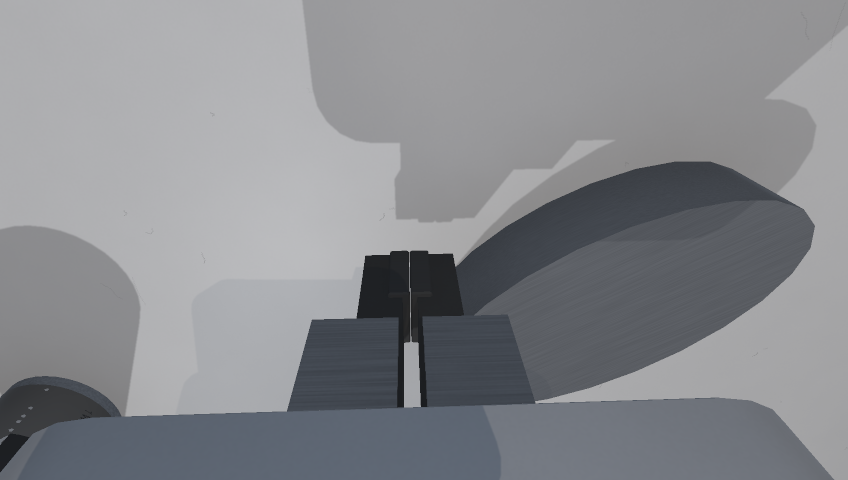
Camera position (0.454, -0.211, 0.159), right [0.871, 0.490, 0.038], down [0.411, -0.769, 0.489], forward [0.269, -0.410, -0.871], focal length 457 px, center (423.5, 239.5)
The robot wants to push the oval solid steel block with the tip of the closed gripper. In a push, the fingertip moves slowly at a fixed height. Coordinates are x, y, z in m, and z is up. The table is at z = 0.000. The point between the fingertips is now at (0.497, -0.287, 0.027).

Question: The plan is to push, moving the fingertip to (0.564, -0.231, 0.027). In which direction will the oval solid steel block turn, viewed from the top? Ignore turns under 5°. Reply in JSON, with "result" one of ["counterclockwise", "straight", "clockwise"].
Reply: {"result": "clockwise"}

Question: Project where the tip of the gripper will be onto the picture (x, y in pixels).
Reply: (668, 228)

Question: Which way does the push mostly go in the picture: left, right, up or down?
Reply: right

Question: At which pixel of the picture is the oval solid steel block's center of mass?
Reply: (590, 286)

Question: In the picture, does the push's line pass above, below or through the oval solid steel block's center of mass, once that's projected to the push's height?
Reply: Above it
